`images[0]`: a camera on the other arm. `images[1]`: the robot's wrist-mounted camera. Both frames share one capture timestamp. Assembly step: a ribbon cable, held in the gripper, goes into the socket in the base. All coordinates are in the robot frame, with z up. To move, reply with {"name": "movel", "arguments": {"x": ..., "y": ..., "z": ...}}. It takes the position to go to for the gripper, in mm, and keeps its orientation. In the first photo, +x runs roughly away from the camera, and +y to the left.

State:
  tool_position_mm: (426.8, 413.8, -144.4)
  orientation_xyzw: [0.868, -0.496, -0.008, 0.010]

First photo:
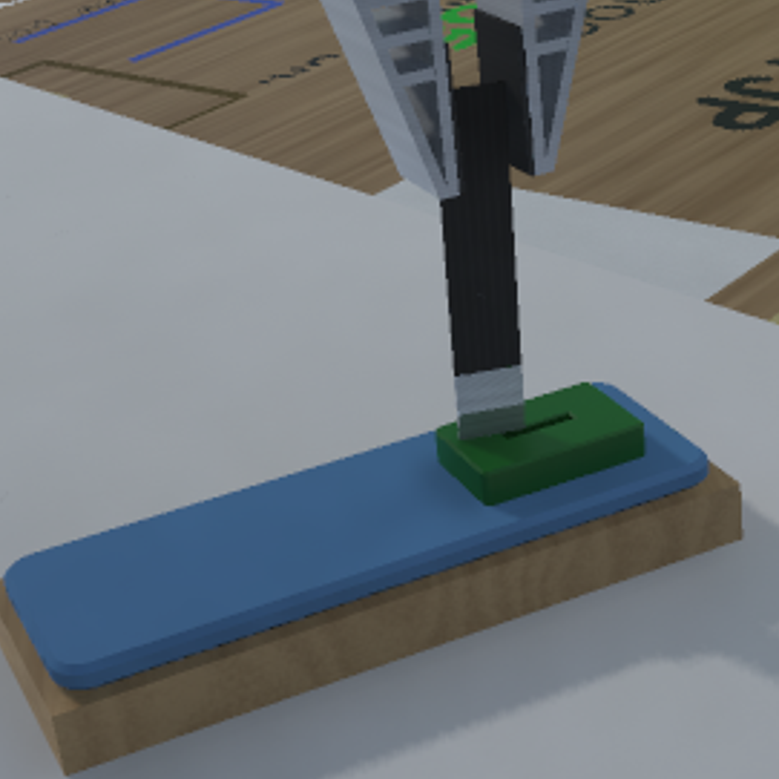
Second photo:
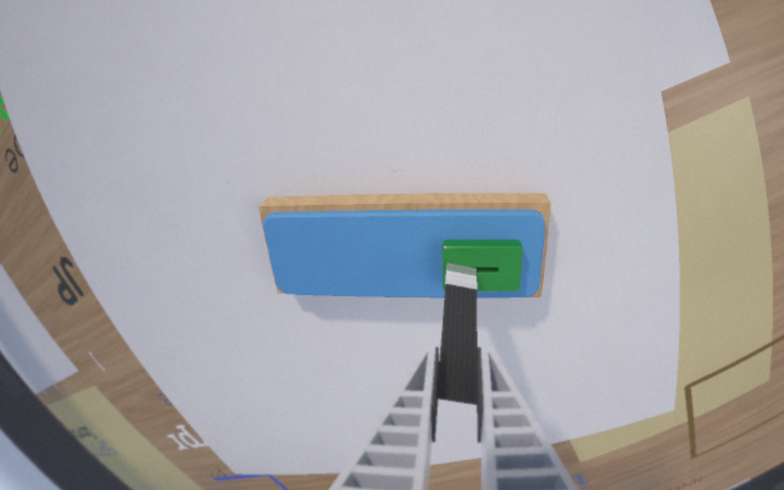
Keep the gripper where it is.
{"name": "movel", "arguments": {"x": 426.8, "y": 413.8, "z": -144.4}}
